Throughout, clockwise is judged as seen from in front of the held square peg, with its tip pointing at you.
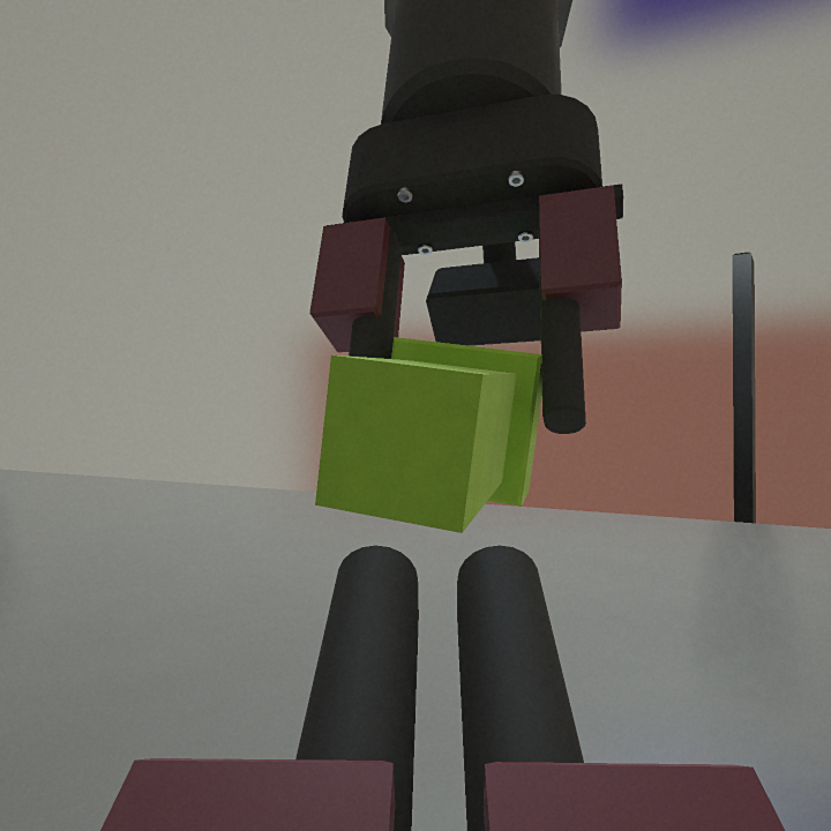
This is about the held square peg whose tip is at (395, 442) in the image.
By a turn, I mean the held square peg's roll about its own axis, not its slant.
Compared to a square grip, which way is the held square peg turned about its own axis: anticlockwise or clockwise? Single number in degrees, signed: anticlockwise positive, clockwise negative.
-11.2
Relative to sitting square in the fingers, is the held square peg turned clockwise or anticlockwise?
Clockwise
